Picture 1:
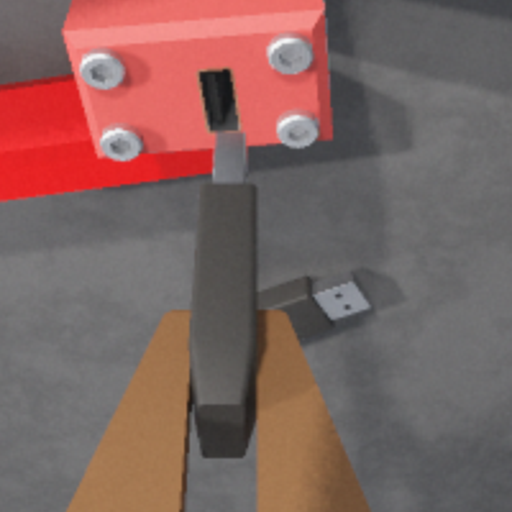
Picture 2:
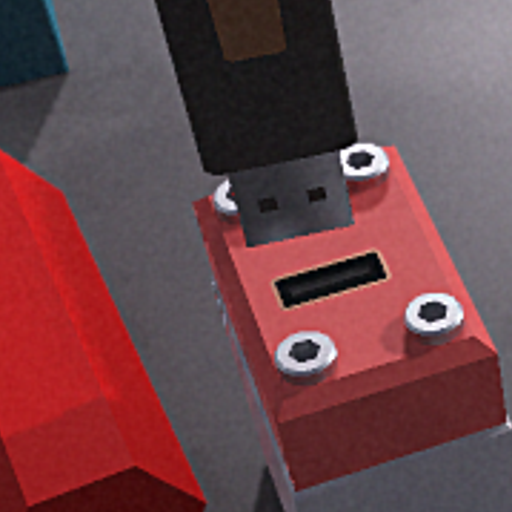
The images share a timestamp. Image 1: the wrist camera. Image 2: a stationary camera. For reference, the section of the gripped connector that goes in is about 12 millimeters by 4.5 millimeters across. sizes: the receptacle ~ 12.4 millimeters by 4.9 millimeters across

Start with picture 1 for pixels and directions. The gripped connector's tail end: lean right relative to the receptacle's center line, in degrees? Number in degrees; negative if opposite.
0

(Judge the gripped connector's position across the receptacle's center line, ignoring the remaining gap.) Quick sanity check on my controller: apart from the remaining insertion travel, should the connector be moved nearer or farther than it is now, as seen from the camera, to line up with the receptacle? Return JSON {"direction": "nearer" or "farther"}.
{"direction": "nearer"}

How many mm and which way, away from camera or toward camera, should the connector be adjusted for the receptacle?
2.1 mm toward the camera.

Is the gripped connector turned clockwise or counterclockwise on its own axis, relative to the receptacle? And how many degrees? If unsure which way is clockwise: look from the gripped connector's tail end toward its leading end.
clockwise, 6°

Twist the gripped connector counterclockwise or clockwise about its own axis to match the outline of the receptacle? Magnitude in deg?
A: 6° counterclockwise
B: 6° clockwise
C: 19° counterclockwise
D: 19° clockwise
A
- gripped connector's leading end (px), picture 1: (231, 161)
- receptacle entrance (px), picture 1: (219, 101)
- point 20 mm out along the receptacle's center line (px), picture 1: (214, 194)
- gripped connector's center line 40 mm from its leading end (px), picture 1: (223, 414)
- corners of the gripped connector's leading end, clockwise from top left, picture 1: (215, 130), (246, 130), (246, 190), (217, 190)
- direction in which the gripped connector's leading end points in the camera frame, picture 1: [0.00, -0.57, 0.82]
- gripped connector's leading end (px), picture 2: (298, 224)
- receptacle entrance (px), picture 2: (331, 279)
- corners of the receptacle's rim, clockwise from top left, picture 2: (273, 281), (375, 251), (388, 278), (284, 309)
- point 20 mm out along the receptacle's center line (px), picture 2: (300, 147)
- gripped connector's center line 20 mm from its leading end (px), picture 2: (263, 81)
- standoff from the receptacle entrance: 11.1 mm
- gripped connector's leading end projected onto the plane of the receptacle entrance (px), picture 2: (315, 295)
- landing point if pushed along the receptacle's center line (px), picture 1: (233, 112)
